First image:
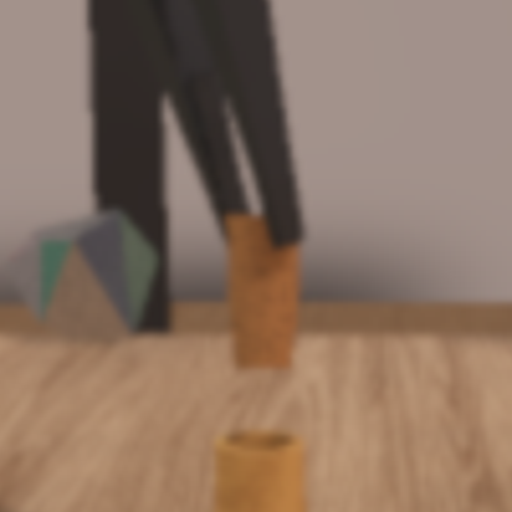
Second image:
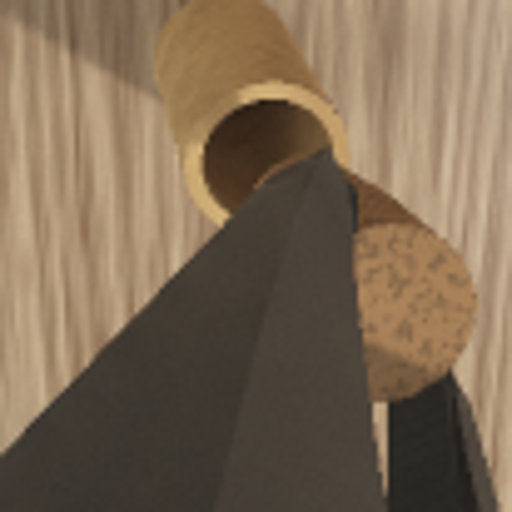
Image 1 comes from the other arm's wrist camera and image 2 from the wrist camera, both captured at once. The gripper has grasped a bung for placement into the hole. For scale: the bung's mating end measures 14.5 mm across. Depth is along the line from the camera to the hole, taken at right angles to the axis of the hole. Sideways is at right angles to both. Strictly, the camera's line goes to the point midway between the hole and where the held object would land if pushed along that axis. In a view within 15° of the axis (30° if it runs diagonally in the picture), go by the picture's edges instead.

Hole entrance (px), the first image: [258, 441]
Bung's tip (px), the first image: [262, 367]
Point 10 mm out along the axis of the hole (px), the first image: [257, 392]
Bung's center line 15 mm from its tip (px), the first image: [263, 293]
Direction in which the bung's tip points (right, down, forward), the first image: [-0.02, 0.99, -0.11]
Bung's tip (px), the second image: [304, 211]
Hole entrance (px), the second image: [267, 161]
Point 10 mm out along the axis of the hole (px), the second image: [284, 199]
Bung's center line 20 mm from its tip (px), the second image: [353, 273]
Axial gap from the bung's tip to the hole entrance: 15.0 mm
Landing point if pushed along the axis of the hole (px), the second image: [278, 154]
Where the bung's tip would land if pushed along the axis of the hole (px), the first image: [264, 440]
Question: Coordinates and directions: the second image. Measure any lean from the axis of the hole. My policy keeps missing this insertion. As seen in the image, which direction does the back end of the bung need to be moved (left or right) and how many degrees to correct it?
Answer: Left, 5 degrees
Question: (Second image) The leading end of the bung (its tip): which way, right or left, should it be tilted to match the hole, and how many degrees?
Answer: Right, 5°
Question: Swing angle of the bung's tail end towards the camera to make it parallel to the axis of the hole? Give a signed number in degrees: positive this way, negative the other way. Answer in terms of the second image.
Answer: -8
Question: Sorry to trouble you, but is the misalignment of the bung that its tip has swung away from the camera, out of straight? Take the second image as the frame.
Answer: Yes
